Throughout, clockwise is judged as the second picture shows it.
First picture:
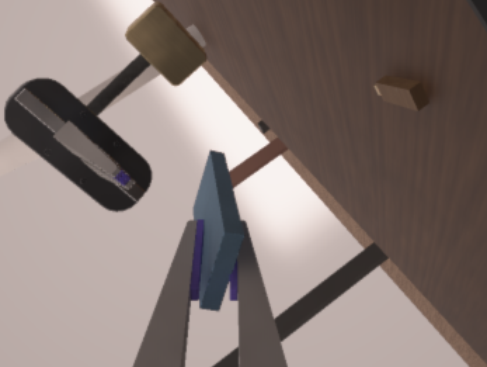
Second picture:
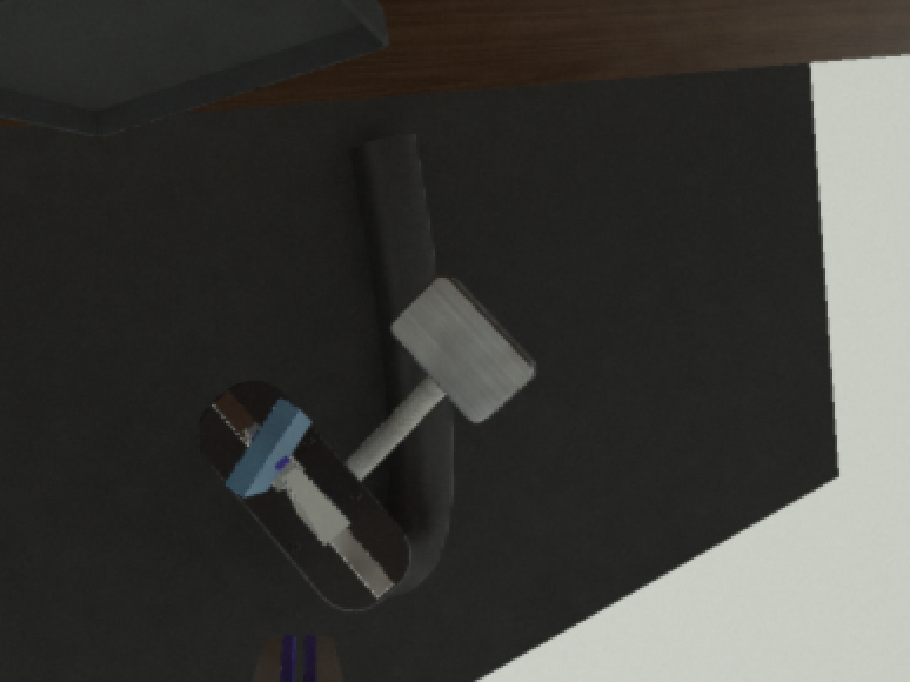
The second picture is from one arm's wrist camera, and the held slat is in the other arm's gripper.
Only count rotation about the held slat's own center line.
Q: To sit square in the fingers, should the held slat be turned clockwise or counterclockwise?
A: clockwise

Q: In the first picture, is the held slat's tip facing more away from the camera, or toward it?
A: away

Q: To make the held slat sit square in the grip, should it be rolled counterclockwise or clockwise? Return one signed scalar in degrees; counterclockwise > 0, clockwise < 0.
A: -16
